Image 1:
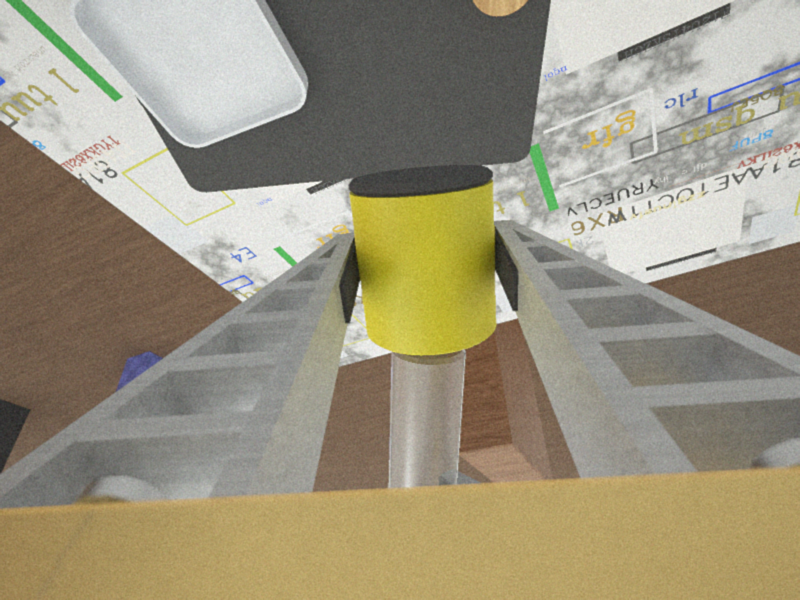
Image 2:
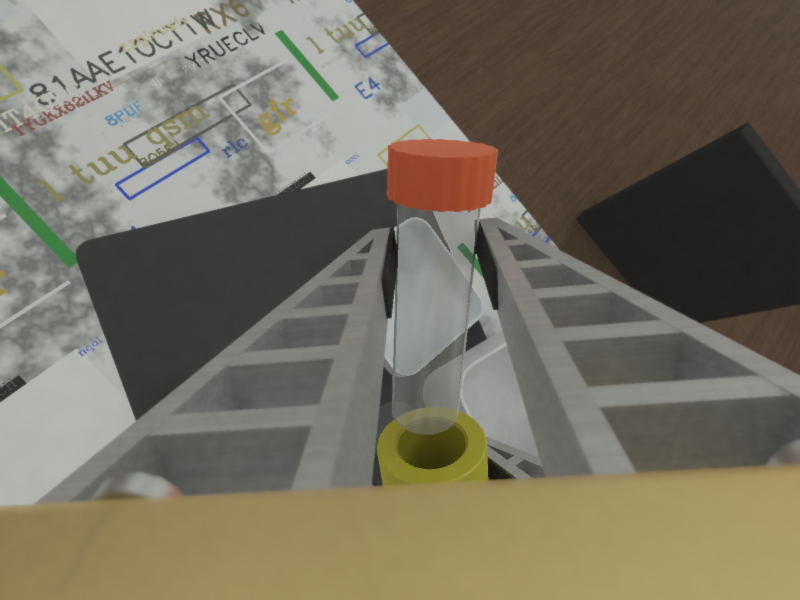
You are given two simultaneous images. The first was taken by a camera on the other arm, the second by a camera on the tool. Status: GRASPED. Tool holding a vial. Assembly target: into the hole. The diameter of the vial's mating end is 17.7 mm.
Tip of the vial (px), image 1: (428, 346)
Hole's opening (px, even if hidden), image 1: (430, 326)
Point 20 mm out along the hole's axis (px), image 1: (436, 401)
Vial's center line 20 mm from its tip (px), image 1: (425, 420)
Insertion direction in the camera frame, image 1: [-0.09, -0.93, -0.35]
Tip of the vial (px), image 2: (424, 413)
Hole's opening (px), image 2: (431, 441)
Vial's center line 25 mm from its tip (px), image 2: (430, 333)
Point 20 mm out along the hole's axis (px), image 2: (424, 379)
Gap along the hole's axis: 7 mm
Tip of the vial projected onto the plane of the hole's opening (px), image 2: (426, 432)
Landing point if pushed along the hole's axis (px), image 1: (426, 320)

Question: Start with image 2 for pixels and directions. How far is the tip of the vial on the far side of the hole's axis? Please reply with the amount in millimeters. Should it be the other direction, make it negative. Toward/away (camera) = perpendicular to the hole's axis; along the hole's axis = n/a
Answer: +3

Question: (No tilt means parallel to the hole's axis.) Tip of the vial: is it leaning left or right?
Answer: Left.

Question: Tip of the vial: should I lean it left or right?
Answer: Right.

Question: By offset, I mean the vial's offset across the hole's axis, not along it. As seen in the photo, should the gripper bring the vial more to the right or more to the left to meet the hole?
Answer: It should bring it more to the right.

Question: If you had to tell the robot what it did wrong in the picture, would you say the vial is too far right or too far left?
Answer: I'd say it's too far left.

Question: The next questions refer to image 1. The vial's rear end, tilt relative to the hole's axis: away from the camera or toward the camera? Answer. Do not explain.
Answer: Toward

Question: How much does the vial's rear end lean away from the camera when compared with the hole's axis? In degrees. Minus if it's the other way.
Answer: -4.8

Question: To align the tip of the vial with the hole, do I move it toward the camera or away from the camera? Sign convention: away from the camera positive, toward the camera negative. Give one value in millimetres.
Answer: -3

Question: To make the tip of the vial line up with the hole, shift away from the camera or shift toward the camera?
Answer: Toward
